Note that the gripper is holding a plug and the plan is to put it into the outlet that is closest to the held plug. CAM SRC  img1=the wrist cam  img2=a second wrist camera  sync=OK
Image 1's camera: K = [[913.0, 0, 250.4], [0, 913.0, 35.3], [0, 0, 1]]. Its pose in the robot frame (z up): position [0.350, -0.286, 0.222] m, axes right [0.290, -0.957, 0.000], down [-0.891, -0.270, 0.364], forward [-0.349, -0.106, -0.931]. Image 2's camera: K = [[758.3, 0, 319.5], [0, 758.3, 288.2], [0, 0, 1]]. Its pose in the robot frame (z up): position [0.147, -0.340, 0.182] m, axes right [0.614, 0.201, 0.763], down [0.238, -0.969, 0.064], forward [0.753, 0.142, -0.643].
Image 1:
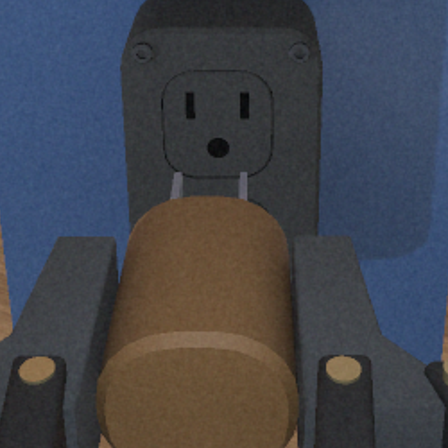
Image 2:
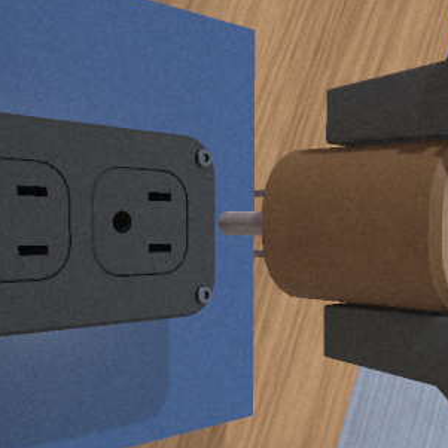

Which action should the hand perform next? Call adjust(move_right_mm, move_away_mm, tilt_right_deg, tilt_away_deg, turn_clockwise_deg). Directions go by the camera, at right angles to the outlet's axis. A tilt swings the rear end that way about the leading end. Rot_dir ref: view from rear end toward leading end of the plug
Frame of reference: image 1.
adjust(0.0, 0.0, 0, 0, 0)
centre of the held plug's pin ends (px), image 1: (211, 207)
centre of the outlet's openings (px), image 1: (217, 125)
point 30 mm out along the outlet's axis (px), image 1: (212, 192)
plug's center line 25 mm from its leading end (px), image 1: (206, 285)
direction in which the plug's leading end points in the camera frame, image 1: [0.00, -0.36, 0.93]
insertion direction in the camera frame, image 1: [0.00, -0.36, 0.93]
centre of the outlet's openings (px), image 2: (142, 222)
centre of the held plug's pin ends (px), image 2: (245, 223)
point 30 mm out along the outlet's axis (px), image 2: (227, 223)
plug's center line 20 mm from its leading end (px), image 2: (317, 224)
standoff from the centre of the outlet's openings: 35.6 mm
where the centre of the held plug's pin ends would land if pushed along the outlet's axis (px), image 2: (142, 222)
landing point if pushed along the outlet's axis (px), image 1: (217, 125)
